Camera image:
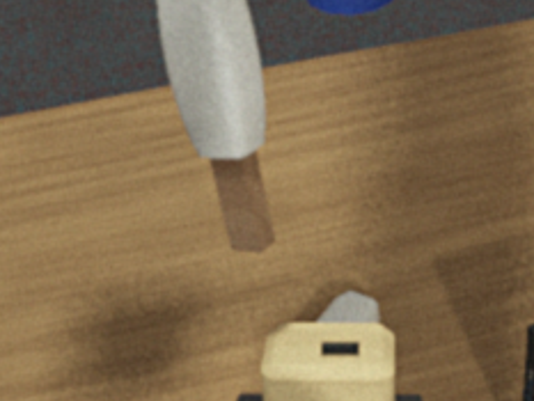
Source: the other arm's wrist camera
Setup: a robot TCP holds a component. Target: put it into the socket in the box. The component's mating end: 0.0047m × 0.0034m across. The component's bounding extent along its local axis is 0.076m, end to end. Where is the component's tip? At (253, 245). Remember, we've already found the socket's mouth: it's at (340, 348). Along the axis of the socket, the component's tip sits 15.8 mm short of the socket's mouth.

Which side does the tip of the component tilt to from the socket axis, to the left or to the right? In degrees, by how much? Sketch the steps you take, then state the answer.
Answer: Tip at (253, 245)
20 mm back along its center line: (219, 95)
If it were straight, that would be at (246, 92)
The difference has a component of 26.8 px to the left
At about 8.33 px/mm, that's 26.8 / 8.33 = 3.2 mm
Its back end leans asin(3.2 / 20) = 9° that way, so its tip points to the right
=> right, 9 deg
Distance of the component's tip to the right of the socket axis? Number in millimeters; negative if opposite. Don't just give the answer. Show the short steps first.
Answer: Tip at (253, 245), socket at (340, 348)
Gap along the axis ≈ 15.8 mm
Pushed straight in, it lands at (260, 354)
Its miss has a component of 80.3 px to the left
Scale that way ≈ 7.55 px/mm
Offset = 80.3 / 7.55 = 10.6 mm
=> -10.6
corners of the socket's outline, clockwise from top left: (322, 341), (359, 342), (358, 355), (320, 355)
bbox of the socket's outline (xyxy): [320, 341, 359, 355]
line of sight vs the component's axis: 66 deg
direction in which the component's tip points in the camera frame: [0.14, 0.95, 0.28]
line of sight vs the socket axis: 60 deg
